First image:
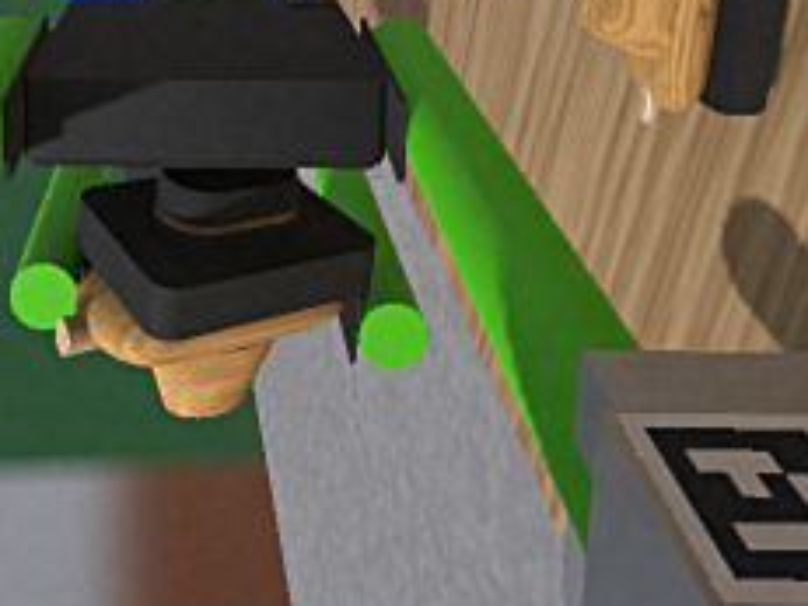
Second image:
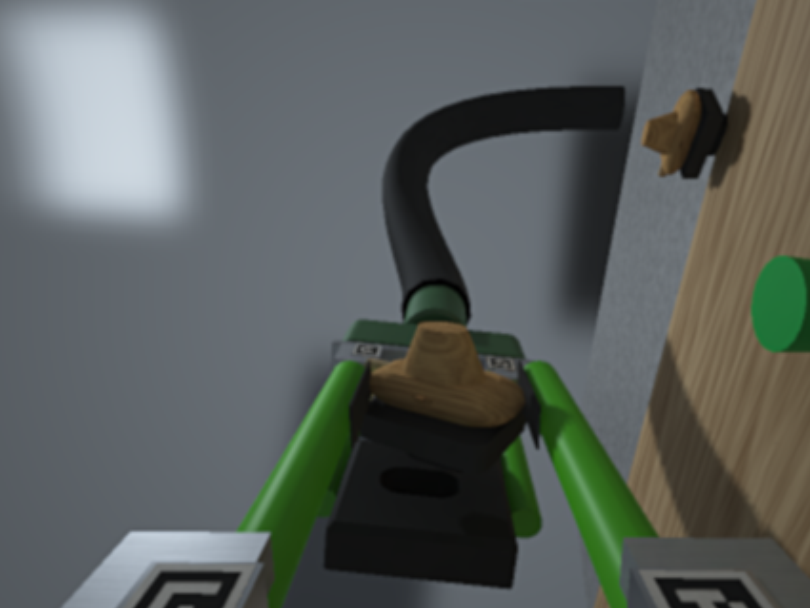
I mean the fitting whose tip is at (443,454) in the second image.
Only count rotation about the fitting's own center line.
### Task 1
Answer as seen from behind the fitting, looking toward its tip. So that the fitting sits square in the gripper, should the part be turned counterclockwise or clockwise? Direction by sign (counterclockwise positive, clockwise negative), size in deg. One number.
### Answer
30.5

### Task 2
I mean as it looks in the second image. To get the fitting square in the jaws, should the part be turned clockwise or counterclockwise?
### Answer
Counterclockwise

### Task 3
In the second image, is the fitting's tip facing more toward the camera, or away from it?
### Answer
Away
